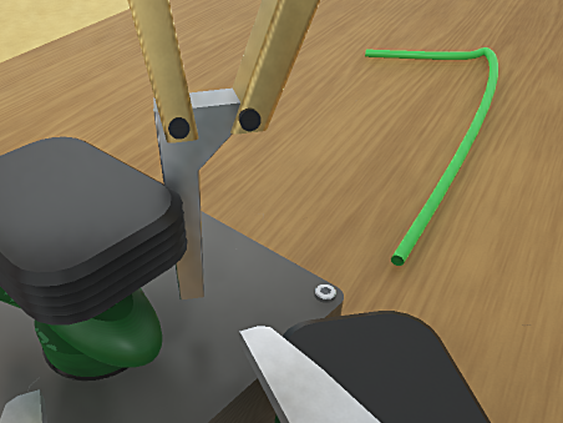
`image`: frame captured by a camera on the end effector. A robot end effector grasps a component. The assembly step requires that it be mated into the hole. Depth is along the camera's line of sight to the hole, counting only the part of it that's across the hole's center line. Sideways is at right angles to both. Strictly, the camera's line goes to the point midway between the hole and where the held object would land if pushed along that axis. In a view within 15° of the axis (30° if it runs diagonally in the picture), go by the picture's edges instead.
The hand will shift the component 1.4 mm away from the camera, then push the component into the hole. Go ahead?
Yes. It's already straight, so go ahead.
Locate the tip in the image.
(98, 335)
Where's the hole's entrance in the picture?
(98, 334)
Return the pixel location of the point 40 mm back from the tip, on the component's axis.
(64, 226)
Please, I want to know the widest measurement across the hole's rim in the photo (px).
109 px
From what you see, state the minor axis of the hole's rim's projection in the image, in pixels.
77 px
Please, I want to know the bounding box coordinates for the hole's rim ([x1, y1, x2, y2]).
[45, 296, 151, 378]
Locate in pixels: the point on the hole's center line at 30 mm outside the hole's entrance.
(73, 258)
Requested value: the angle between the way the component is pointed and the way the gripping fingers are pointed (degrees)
9 degrees
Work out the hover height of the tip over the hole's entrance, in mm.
1.1 mm
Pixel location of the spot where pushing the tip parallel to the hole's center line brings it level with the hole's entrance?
(99, 337)
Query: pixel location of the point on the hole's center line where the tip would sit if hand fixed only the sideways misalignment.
(98, 331)
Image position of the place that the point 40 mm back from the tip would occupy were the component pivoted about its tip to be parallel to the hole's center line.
(63, 226)
